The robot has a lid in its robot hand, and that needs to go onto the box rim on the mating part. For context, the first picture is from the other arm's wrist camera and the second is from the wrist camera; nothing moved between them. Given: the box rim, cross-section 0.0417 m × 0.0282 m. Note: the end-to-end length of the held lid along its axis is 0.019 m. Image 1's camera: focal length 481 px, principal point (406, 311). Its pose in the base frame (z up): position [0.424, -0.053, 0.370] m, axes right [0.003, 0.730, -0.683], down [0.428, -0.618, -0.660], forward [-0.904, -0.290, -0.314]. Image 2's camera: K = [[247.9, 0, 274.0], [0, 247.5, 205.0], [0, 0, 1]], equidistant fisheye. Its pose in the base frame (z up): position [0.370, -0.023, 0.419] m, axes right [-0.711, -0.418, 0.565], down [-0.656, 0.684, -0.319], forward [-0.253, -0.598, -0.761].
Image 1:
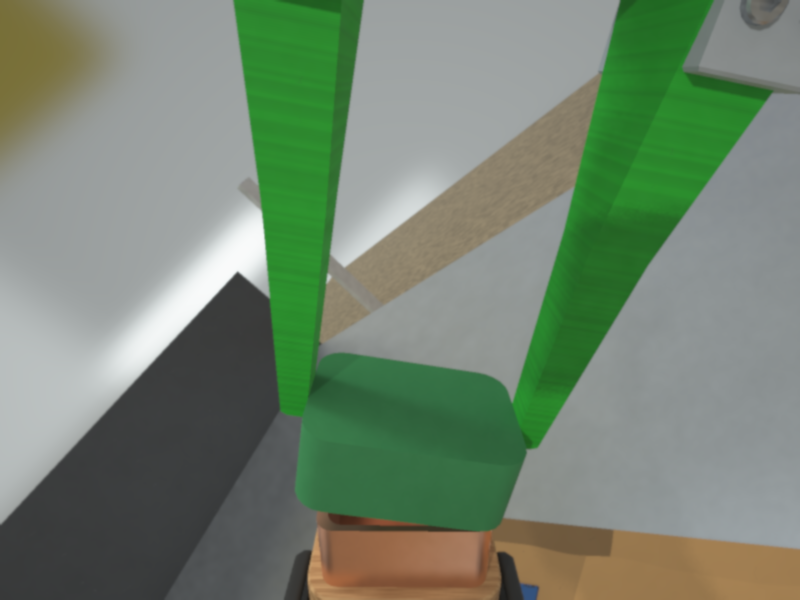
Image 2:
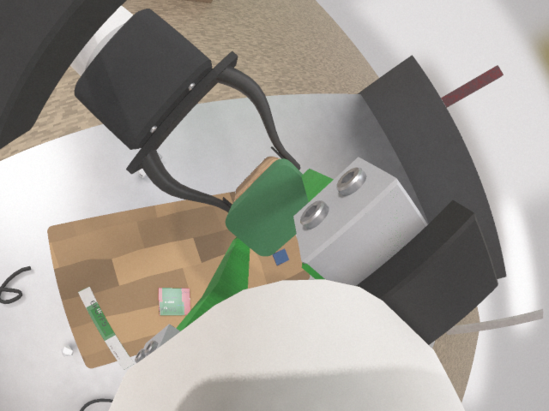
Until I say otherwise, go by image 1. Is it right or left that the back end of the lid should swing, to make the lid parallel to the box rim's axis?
left
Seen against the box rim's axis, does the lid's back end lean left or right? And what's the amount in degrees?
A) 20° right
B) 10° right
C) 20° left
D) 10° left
B
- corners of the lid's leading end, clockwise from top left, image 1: (315, 409), (485, 433), (508, 536), (288, 508)
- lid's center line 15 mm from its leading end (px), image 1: (412, 416)
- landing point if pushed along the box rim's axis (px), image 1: (401, 496)
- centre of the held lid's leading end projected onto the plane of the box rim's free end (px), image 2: (271, 198)
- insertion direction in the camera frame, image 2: [-0.12, -0.24, 0.96]
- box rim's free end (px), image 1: (405, 485)
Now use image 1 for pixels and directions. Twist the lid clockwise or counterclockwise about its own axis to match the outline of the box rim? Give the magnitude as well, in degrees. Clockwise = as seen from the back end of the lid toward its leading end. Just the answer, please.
0°
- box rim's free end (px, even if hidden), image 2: (275, 203)
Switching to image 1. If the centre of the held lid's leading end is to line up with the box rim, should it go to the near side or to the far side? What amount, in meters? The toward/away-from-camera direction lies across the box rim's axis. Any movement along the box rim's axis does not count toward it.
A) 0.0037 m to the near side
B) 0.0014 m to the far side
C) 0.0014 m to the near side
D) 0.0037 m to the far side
D
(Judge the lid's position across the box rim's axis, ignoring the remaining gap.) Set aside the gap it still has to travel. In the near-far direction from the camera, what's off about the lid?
It's too near the camera.
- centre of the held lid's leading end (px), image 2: (273, 201)
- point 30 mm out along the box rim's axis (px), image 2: (282, 217)
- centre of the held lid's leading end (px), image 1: (401, 465)
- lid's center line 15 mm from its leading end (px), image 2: (273, 211)
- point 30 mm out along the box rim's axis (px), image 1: (405, 386)
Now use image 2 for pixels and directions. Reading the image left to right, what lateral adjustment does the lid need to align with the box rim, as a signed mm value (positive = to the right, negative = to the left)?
+2.0 mm
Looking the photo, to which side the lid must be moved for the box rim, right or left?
Right
